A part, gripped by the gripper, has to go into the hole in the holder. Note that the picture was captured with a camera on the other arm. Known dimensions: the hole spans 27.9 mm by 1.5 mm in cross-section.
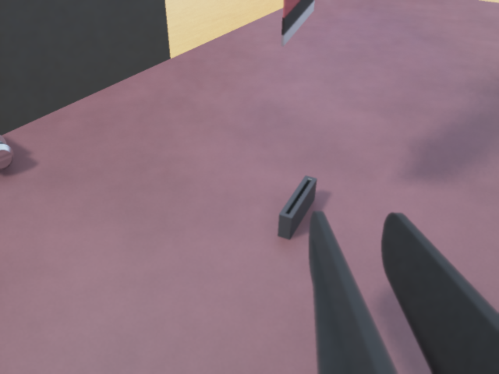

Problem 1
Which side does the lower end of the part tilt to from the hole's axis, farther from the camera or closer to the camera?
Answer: farther
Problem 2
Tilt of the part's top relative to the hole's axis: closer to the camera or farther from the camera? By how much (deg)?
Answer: closer, 12.9°
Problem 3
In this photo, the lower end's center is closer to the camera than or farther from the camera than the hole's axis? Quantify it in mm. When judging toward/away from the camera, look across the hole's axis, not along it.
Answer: farther, 2 mm
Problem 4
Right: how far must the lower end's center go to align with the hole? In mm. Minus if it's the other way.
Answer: 6
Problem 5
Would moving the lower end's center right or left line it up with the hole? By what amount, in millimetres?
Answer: right, 6 mm
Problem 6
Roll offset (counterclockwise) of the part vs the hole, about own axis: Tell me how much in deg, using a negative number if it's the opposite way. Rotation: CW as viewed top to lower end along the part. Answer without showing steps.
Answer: -1.2
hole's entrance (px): [299, 195]
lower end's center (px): [298, 27]
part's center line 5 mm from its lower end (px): [299, 13]
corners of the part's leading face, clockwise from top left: [311, 10], [313, 11], [283, 46], [281, 45]
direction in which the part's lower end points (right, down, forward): [0.01, 0.66, 0.75]
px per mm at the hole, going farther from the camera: 1.4
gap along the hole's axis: 71 mm
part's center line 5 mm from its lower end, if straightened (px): [299, 12]
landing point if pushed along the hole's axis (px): [286, 191]
